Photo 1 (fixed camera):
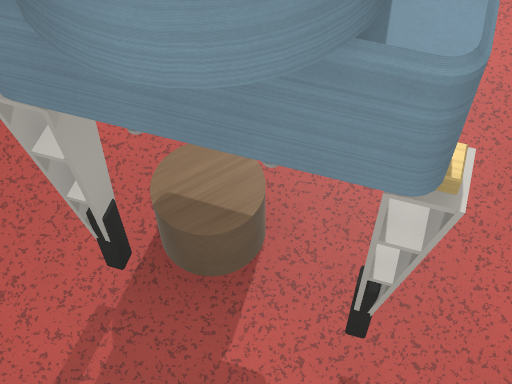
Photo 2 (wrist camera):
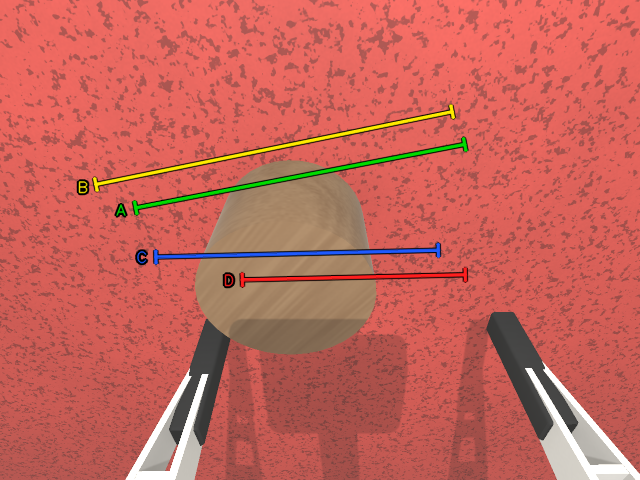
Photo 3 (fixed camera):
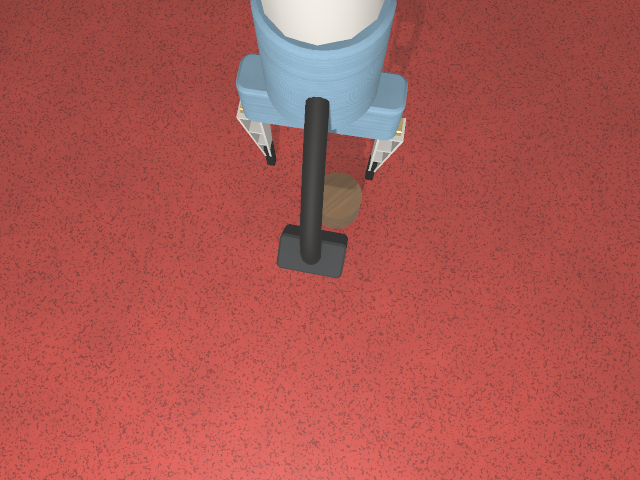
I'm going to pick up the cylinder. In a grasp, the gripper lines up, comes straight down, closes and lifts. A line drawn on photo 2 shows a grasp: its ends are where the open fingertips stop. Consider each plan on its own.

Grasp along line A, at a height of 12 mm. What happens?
A finger catches its edge, and pushes it aside.

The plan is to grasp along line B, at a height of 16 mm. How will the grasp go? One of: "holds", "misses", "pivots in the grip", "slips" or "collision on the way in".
misses
